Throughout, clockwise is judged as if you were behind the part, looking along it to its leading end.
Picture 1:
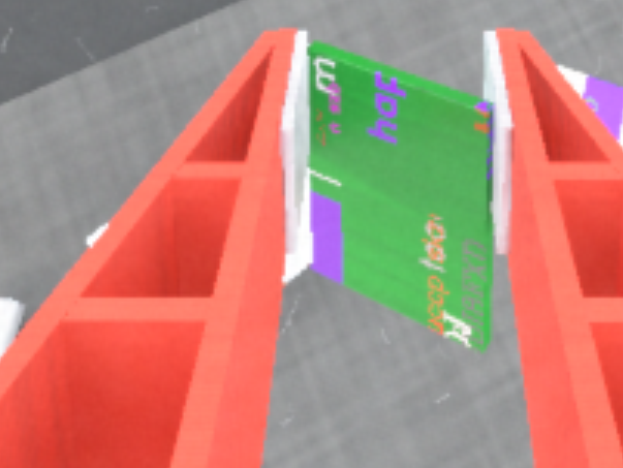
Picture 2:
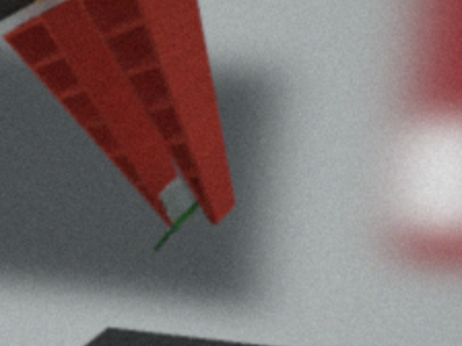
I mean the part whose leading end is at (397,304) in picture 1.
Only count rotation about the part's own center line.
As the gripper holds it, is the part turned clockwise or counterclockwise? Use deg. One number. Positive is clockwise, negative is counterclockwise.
31
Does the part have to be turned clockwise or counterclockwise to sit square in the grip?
counterclockwise
